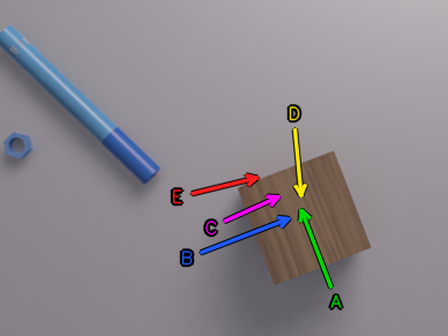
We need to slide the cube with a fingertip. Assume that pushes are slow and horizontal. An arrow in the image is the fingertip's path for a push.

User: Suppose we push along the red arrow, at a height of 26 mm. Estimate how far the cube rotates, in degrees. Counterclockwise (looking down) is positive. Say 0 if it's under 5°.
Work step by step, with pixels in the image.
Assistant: The push goes from (192, 193) to (256, 177).
In the image, it goes mostly right.
The center of mass is at (303, 215).
The push's line passes above the center of mass.
Pushing right, above the center of mass, turns it clockwise.
Answer: -22
